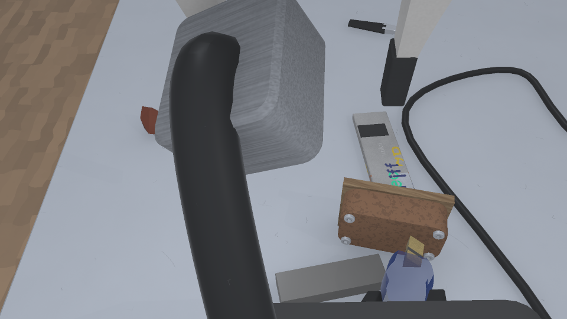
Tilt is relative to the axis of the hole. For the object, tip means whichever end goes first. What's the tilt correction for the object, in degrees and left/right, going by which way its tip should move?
6° left
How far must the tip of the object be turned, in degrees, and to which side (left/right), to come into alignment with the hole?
6 degrees, left
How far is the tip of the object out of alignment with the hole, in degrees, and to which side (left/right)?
6 degrees, right
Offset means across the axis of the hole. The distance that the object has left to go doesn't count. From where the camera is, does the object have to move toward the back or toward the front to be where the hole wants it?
back
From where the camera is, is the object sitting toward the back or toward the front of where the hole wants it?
front
